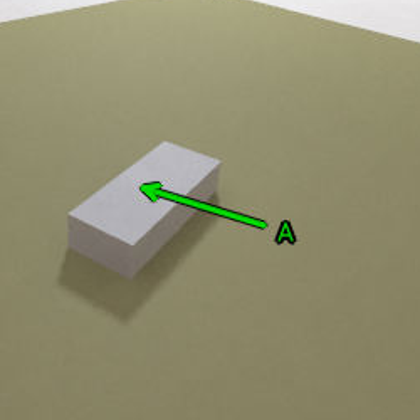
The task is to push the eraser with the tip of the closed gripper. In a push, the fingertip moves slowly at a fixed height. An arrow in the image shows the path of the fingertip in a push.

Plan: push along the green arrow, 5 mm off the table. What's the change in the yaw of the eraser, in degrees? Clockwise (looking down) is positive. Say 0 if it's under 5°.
-46

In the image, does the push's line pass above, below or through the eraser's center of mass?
Above it

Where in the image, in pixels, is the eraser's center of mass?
(149, 201)

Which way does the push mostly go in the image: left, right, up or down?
left
